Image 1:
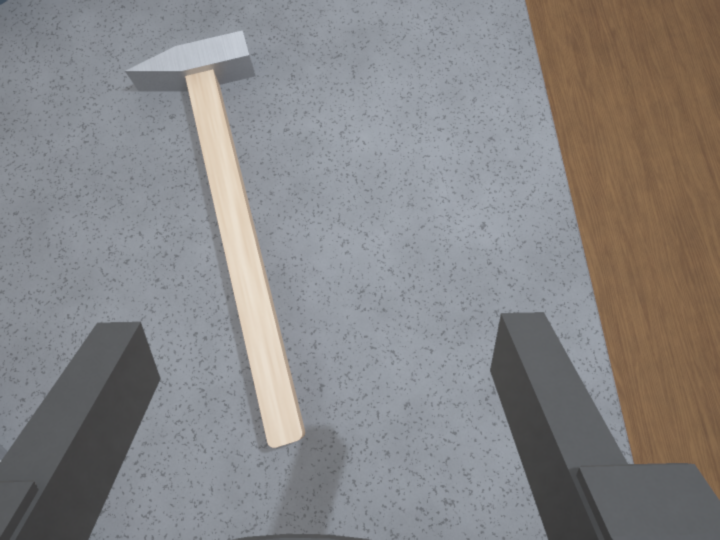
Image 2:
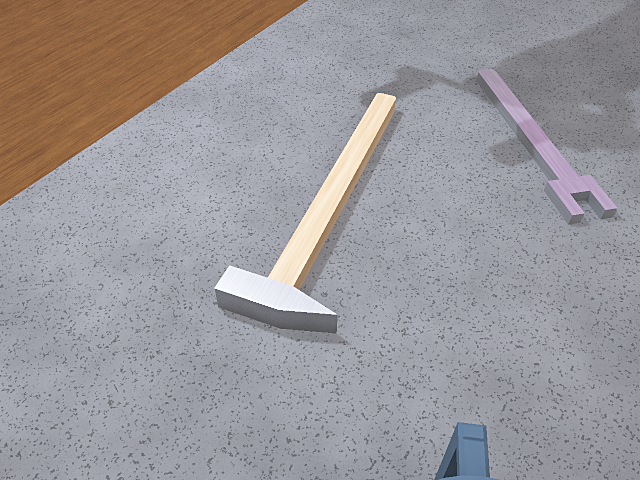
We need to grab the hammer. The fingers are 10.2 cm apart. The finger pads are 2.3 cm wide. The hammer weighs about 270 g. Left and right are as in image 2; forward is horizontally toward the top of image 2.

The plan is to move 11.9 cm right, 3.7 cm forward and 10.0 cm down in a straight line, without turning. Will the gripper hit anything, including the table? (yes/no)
no
